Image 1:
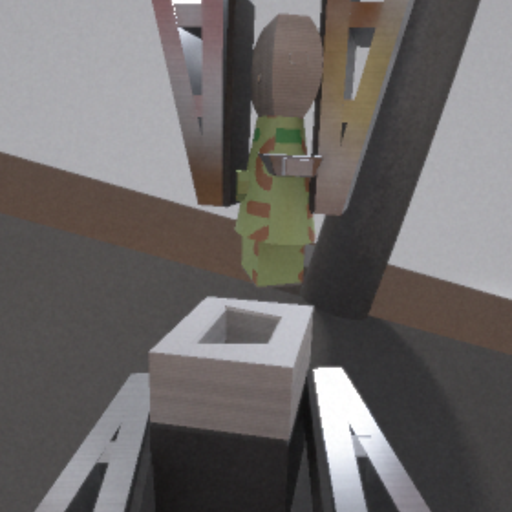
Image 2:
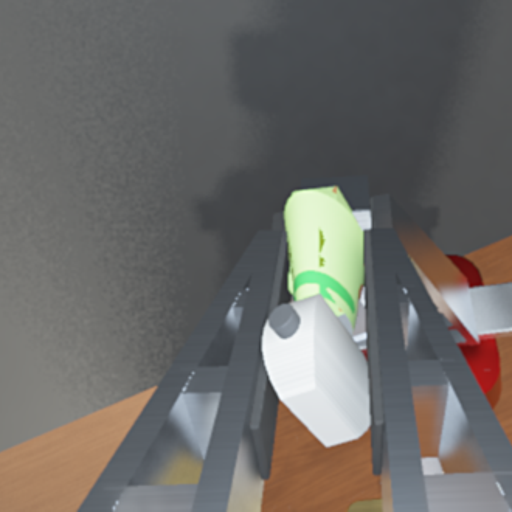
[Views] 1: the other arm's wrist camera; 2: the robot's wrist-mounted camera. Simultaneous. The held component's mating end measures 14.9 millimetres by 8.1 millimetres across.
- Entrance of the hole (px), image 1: (242, 325)
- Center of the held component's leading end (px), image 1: (271, 278)
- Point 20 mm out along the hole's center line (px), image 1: (247, 174)
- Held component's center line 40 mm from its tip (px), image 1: (284, 24)
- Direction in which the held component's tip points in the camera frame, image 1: [-0.05, 0.97, 0.24]
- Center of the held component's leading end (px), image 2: (329, 210)
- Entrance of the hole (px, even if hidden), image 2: (336, 281)
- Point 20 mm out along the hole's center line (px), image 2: (333, 363)
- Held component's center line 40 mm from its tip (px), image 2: (321, 417)
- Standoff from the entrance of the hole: 1.5 mm
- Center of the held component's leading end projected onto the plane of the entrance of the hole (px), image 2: (329, 205)
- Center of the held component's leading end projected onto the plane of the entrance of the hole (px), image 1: (271, 286)
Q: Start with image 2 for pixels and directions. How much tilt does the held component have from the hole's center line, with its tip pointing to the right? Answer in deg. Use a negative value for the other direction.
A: 0
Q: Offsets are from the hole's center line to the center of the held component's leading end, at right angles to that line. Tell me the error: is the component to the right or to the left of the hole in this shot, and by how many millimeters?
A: To the left, 1.9 millimeters
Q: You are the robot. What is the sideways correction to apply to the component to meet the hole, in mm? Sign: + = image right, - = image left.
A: +1.9 mm
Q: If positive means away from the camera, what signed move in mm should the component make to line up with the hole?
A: +21.2 mm
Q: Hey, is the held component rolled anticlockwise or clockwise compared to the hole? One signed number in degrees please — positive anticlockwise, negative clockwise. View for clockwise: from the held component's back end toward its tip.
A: 22
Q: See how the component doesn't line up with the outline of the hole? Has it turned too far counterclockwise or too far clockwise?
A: counterclockwise
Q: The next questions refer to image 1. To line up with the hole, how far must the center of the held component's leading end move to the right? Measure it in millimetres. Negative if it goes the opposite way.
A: -4.1
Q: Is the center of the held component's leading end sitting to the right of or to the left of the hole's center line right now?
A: Right
